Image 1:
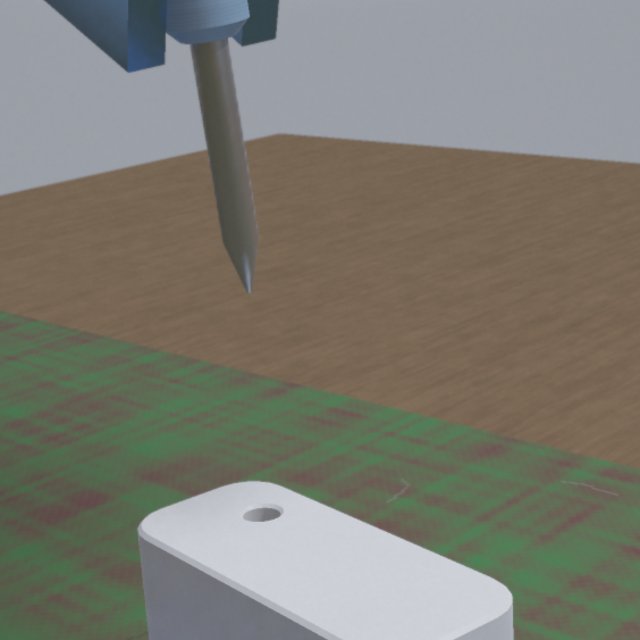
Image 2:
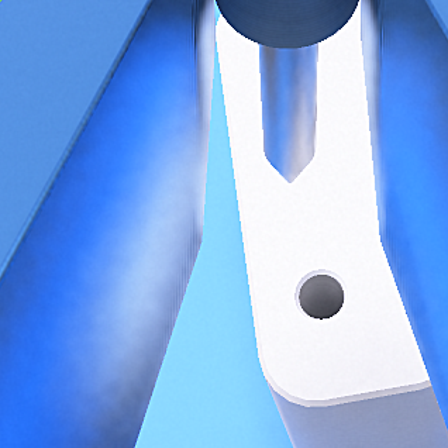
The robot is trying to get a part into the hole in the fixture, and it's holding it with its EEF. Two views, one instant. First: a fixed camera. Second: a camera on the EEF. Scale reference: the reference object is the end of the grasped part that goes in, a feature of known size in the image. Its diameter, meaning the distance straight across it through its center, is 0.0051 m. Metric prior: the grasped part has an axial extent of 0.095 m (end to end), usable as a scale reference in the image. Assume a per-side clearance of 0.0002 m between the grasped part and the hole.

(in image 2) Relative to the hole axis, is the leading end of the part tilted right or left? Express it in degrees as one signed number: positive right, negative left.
-5

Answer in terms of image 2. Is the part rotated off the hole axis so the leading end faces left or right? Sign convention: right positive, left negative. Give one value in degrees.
-5

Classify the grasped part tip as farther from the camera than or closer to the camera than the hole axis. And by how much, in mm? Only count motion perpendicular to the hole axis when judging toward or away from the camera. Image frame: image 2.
Farther, 0.7 mm

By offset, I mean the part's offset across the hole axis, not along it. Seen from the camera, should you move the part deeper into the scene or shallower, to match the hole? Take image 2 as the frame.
Shallower
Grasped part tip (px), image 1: (249, 291)
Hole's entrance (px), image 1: (261, 512)
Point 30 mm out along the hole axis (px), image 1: (246, 313)
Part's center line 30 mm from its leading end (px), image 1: (214, 76)
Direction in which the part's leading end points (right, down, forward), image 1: [0.14, 0.93, 0.33]
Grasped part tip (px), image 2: (290, 179)
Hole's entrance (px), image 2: (321, 295)
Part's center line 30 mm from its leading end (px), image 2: (288, 29)
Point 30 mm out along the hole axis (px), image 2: (297, 197)
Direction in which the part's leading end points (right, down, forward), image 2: [0.02, 0.58, 0.82]
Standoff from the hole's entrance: 33.2 mm
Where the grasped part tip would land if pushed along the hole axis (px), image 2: (317, 290)
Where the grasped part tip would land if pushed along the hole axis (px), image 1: (266, 513)

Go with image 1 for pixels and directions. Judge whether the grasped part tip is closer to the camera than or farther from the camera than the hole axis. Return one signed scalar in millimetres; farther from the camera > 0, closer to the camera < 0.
-0.3

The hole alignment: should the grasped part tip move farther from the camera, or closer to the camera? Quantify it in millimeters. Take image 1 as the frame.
Farther, 0.3 mm

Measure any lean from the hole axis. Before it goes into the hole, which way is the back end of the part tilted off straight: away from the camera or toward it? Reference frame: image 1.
The back end is tilted 3° toward the camera.

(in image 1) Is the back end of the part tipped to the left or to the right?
left
